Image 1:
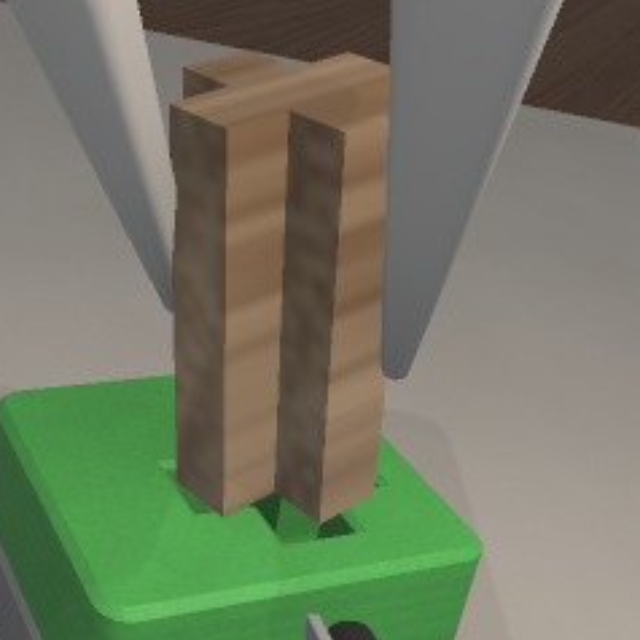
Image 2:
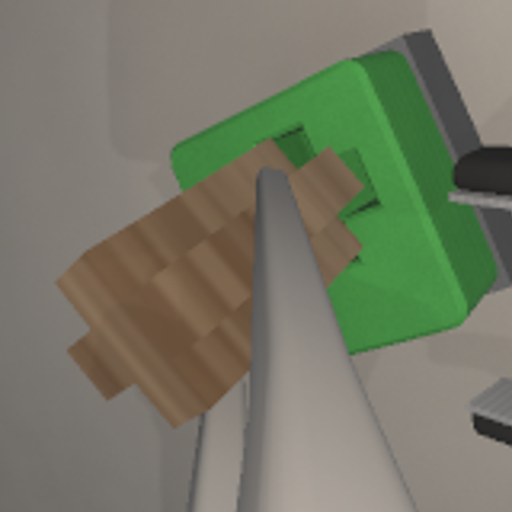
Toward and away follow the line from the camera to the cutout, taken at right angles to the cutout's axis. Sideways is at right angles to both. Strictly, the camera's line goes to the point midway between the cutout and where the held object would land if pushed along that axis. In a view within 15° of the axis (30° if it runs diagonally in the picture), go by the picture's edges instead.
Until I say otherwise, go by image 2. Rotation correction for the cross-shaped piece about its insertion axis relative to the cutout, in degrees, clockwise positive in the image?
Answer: +16

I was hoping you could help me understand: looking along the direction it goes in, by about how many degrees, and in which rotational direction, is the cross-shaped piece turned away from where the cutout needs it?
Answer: 16° counterclockwise

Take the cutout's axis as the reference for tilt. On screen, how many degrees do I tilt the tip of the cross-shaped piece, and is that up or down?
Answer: 8°, down

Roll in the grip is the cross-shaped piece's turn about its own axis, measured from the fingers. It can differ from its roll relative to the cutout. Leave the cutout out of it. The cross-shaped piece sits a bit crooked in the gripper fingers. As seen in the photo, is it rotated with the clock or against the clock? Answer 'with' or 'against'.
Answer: with
